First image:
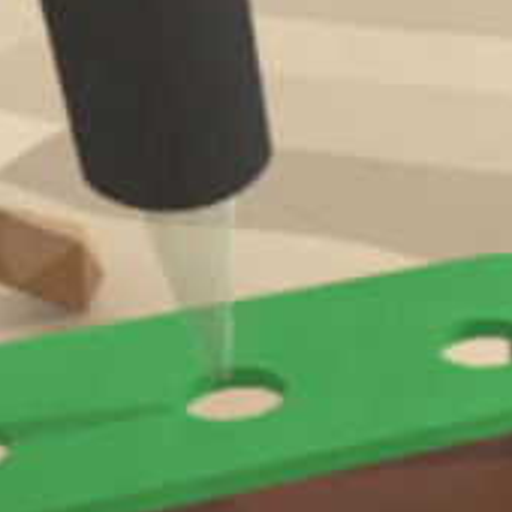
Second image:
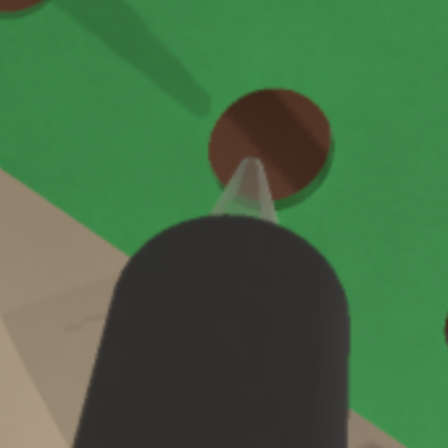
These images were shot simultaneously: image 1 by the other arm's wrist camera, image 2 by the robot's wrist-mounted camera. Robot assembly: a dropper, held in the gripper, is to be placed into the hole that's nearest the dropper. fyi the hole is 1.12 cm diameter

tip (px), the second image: (251, 168)
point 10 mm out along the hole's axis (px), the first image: (220, 308)
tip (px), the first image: (220, 377)
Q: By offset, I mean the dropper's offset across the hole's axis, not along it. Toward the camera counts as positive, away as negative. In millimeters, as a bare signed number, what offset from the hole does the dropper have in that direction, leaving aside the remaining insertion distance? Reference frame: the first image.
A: 1.8
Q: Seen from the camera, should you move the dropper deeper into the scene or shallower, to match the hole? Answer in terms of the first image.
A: Deeper
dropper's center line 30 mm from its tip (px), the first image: (170, 121)
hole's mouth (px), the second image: (271, 151)
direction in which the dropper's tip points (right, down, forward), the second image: [0.12, -0.62, 0.77]
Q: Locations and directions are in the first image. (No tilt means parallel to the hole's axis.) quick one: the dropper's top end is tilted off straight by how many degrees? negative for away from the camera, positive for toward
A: +9°
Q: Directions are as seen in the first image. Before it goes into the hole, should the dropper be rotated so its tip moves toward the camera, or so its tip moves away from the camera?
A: It should be rotated so its tip moves toward the camera.
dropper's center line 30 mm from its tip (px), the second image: (225, 350)
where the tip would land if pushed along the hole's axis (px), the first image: (224, 401)
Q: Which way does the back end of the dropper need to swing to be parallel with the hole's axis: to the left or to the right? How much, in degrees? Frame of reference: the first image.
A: right, 2°
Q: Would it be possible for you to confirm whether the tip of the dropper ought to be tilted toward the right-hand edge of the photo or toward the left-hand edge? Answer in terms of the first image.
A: It ought to be tilted toward the left-hand edge.
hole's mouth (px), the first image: (232, 392)
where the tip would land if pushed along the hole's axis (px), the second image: (248, 156)
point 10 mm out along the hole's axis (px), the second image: (282, 192)
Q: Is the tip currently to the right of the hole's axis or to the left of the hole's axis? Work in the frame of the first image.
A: left
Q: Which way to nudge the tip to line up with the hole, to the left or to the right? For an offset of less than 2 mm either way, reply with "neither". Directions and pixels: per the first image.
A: neither
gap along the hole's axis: 3.0 mm
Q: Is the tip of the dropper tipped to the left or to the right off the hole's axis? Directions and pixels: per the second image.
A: right
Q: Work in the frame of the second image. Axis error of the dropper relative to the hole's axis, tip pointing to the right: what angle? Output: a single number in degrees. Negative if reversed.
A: 9
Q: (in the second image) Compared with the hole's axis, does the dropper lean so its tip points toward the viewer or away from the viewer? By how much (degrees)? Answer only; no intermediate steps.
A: toward, 3°
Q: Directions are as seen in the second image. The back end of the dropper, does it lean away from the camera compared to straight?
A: Yes
